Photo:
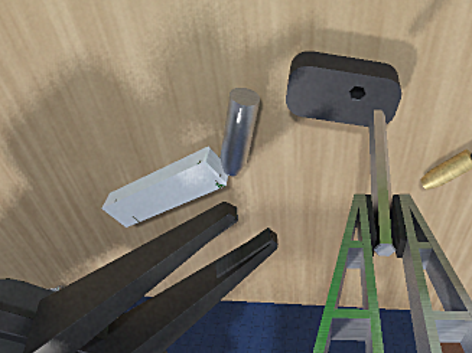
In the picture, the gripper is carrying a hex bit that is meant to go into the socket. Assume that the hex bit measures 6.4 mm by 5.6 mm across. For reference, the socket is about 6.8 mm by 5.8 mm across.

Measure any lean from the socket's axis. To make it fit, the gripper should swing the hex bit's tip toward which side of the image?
Left
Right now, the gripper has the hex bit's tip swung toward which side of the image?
Right
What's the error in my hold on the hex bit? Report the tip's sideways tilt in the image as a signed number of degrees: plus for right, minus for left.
2°
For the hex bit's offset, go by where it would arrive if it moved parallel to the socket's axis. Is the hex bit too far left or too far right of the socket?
right
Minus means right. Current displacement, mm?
-6.7 mm
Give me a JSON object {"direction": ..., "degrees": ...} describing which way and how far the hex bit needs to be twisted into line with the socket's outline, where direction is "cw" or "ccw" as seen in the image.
{"direction": "cw", "degrees": 9}
